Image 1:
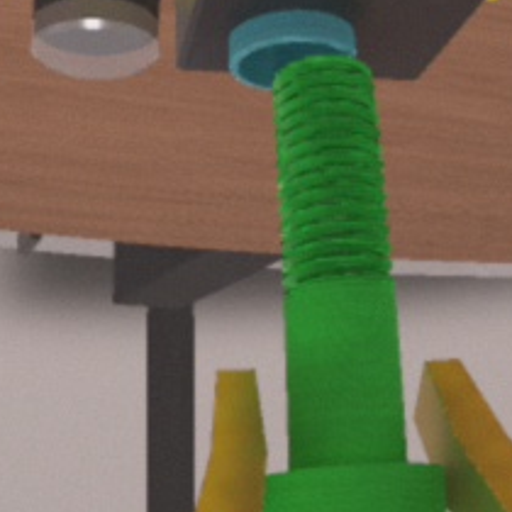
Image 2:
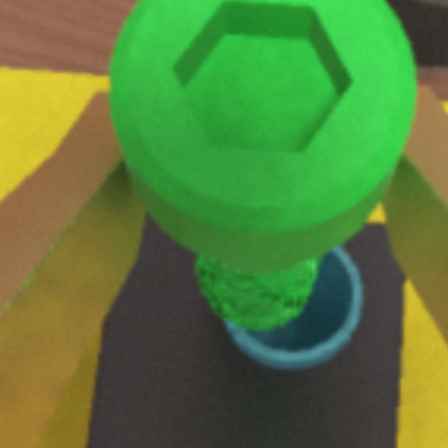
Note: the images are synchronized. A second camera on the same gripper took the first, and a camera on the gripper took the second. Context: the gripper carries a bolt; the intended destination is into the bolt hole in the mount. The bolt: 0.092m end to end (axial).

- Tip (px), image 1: (322, 78)
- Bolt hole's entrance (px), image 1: (293, 66)
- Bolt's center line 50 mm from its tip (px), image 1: (341, 333)
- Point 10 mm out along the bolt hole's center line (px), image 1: (296, 115)
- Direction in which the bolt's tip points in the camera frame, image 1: [0.02, -0.84, 0.55]
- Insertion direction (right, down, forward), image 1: [0.00, -0.90, 0.44]
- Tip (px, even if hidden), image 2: (256, 274)
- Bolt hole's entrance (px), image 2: (292, 292)
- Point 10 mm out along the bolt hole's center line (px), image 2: (293, 273)
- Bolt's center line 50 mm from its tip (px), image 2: (259, 193)
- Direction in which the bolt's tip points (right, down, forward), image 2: [-0.02, 0.36, 0.93]
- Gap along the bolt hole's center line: 1 mm
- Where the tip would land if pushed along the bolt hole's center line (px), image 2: (256, 277)
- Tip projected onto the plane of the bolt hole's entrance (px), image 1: (321, 73)
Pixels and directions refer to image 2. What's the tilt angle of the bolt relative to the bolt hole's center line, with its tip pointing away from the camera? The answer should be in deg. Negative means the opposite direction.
6.9
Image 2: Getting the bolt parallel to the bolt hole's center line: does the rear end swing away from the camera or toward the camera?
Away
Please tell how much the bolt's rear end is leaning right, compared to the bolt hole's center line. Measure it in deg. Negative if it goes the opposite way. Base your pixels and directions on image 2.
1.0
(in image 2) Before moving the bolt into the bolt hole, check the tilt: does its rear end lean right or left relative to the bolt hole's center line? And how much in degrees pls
Right, 1.0 degrees
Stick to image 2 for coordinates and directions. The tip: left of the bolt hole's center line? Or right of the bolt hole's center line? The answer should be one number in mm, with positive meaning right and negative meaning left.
-6
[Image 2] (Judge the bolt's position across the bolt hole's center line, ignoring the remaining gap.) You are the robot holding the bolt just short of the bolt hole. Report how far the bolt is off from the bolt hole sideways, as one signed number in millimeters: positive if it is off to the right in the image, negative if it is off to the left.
-6 mm
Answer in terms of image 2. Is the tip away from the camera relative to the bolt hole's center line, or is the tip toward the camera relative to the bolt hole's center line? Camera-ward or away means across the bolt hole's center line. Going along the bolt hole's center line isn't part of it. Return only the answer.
Away
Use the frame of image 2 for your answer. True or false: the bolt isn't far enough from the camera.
False
